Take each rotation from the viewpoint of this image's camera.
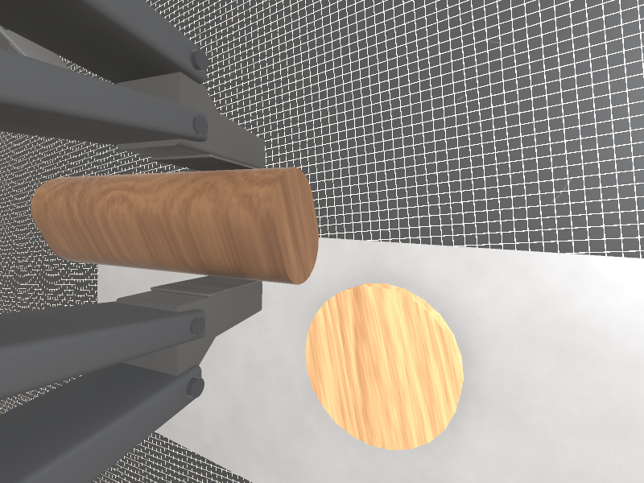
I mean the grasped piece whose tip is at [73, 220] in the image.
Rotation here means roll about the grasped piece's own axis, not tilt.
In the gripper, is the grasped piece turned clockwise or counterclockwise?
Counterclockwise
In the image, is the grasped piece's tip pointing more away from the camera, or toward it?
Away
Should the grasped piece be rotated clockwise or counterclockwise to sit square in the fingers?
Clockwise
